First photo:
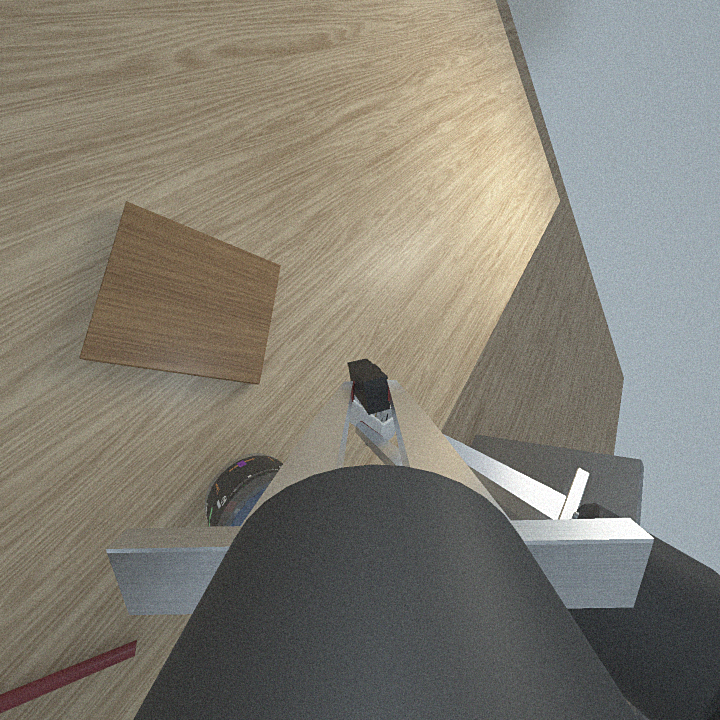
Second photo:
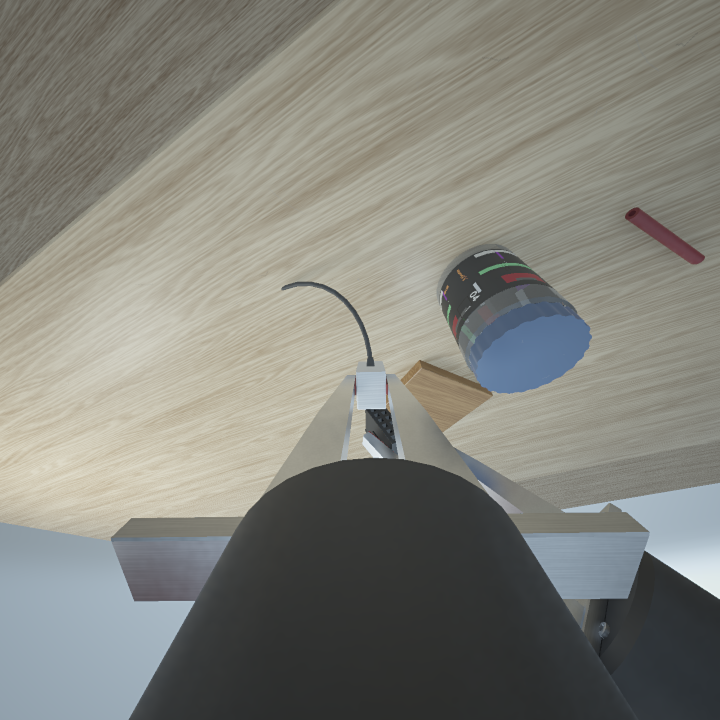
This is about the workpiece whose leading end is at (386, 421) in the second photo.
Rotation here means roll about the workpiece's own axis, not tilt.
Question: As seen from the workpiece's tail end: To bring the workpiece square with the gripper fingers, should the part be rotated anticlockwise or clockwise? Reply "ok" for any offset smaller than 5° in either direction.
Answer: Clockwise
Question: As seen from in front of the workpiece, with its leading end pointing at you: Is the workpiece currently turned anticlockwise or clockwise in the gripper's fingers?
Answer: Clockwise
